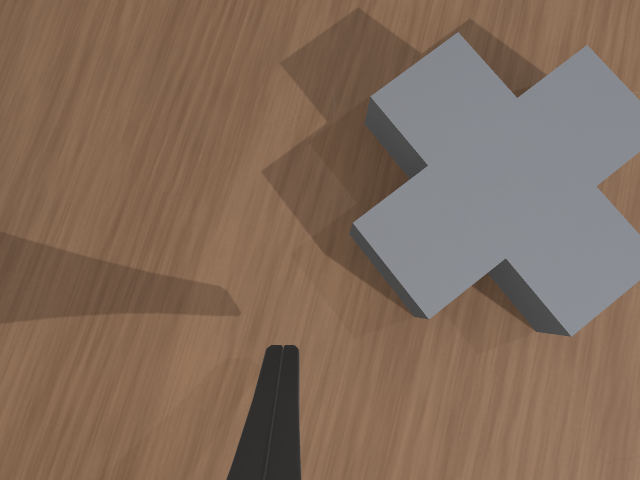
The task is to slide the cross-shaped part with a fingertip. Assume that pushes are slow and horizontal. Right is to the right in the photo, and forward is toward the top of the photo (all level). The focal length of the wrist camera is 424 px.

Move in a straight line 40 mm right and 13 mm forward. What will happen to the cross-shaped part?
It slides, and turns counterclockwise by about 10° (seen from above).

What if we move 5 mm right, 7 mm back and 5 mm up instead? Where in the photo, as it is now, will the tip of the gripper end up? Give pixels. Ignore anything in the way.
(301, 385)

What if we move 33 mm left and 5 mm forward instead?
(142, 330)
